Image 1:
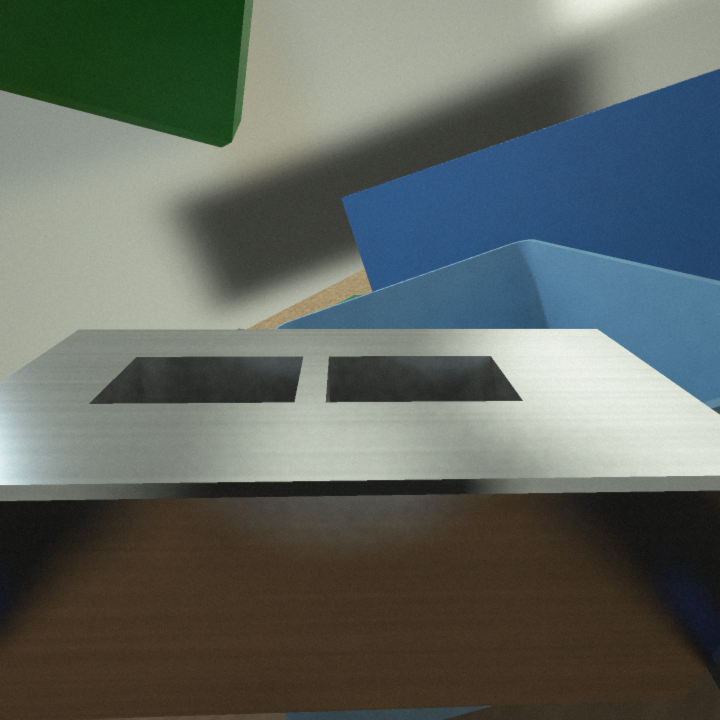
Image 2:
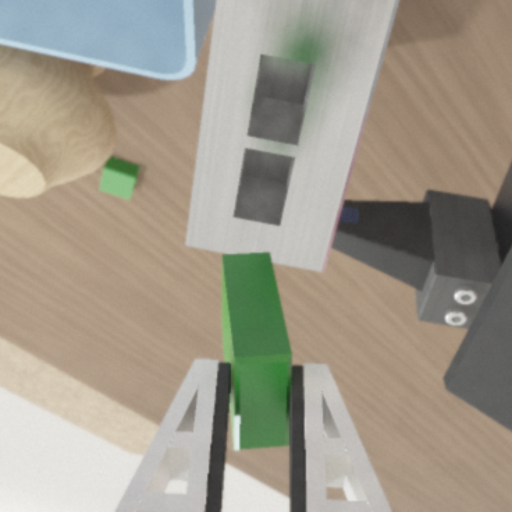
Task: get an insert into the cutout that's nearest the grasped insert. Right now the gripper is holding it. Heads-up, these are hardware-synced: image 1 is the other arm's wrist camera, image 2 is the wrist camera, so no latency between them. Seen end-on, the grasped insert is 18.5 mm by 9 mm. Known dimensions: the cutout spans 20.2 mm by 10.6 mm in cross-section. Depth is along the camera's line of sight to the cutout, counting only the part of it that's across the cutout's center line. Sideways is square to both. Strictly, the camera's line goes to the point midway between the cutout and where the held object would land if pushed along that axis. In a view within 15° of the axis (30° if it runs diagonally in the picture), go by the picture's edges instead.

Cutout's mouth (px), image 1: [207, 377]
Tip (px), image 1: [121, 109]
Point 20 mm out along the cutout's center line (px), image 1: [175, 182]
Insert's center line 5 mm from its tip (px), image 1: [117, 36]
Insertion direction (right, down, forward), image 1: [-0.01, 0.90, 0.44]
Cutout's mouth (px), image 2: [263, 188]
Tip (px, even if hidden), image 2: [245, 292]
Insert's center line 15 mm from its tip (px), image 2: [253, 344]
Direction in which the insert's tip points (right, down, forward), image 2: [-0.11, -0.38, 0.92]
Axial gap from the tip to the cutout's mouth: 25.6 mm
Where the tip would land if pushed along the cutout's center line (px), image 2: [261, 200]
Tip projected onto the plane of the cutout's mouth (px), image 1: [175, 378]
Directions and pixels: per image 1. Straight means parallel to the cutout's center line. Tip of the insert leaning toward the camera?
No
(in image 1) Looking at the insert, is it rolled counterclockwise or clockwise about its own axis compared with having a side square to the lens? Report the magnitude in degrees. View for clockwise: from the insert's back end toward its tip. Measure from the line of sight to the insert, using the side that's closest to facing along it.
16° clockwise
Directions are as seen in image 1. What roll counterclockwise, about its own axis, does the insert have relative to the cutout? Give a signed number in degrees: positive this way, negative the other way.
+8
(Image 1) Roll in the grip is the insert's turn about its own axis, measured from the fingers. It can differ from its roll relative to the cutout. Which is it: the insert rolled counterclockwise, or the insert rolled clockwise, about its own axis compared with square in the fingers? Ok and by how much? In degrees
1° counterclockwise
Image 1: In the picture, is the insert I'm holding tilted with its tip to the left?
Yes
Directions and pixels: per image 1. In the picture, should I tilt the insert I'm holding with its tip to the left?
No
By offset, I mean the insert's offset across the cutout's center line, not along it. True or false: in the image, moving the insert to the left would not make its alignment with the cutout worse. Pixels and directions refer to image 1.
False
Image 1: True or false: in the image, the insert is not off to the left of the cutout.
False
